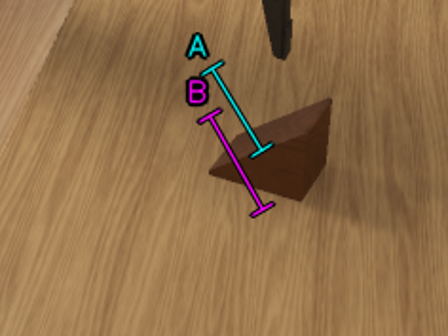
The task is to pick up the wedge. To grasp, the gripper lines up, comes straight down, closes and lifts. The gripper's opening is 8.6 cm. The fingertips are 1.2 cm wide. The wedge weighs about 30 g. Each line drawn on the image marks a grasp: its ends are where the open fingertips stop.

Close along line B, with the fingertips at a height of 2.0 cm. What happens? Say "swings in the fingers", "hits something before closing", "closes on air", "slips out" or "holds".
closes on air
